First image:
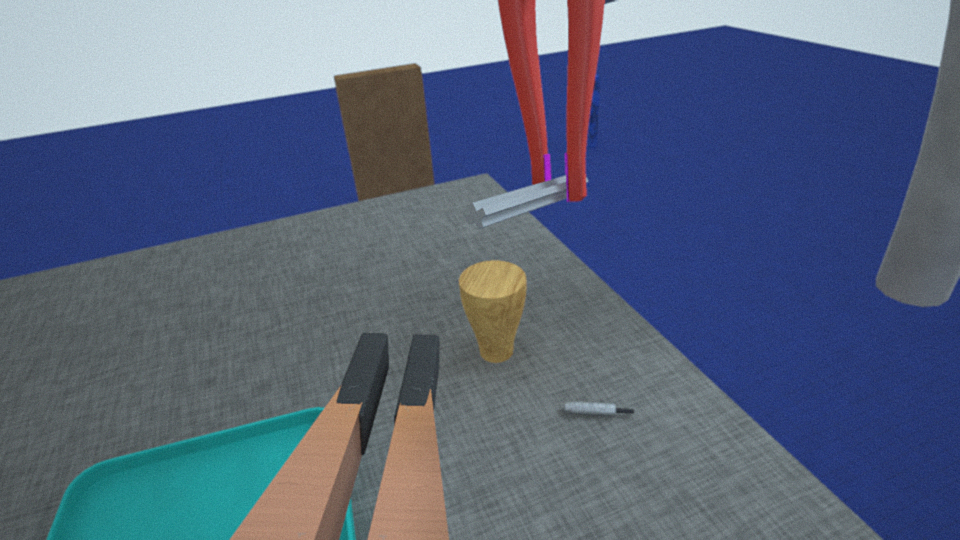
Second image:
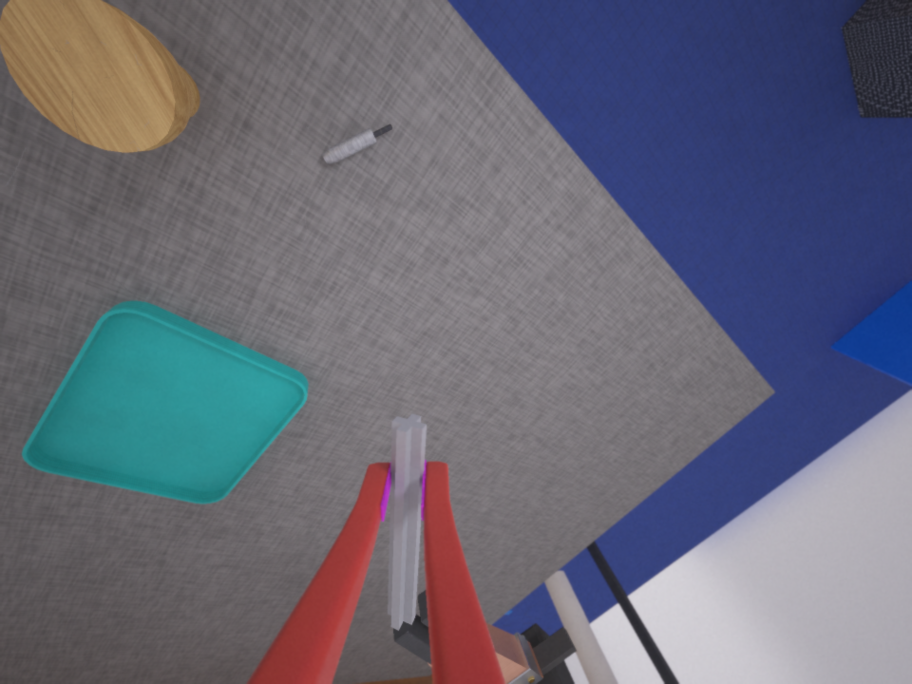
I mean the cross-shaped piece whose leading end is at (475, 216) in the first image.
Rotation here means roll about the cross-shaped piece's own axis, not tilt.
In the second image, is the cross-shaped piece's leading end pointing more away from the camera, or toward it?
away
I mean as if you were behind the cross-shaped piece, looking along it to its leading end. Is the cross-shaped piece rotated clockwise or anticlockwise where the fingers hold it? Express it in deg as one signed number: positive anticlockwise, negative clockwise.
-23
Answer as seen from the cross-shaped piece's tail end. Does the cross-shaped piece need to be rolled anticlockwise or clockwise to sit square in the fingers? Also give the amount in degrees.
23° anticlockwise
